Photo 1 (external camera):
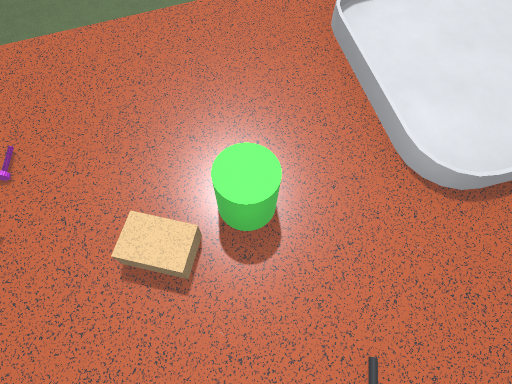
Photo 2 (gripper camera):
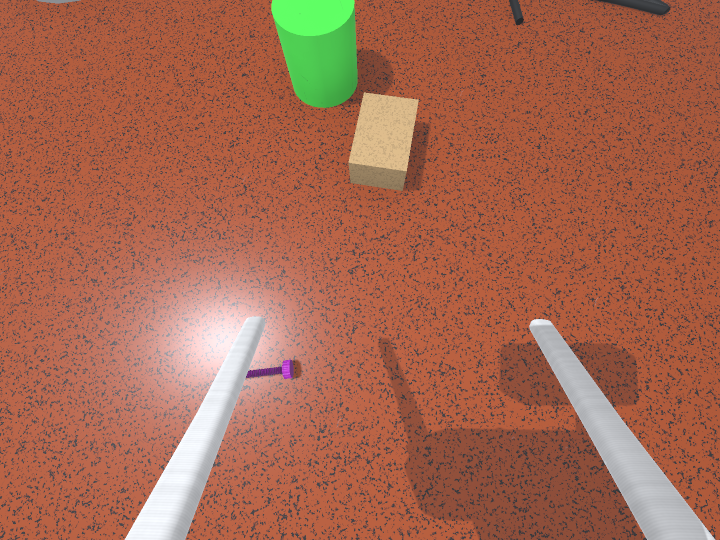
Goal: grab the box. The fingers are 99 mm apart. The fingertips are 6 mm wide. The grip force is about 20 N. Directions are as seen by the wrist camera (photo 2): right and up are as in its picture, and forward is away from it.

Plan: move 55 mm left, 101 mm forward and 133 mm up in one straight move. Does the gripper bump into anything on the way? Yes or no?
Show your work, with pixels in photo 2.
Path of the gripper's tip: [395, 322] to [300, 107]
Height above the table: 106 mm to 43 mm
Nothing is in the way.
Answer: No

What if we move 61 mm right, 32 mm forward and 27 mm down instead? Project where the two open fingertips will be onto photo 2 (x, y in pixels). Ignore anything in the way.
[412, 367] and [623, 370]

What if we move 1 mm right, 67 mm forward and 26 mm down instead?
[300, 347] and [469, 349]

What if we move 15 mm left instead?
[226, 321] and [490, 324]

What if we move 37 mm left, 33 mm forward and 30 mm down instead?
[208, 372] and [414, 375]

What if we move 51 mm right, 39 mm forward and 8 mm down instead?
[389, 324] and [590, 326]

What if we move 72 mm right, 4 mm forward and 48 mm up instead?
[451, 198] and [712, 197]

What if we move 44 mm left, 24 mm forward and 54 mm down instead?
[185, 431] and [403, 436]

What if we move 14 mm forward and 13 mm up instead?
[275, 284] and [511, 285]
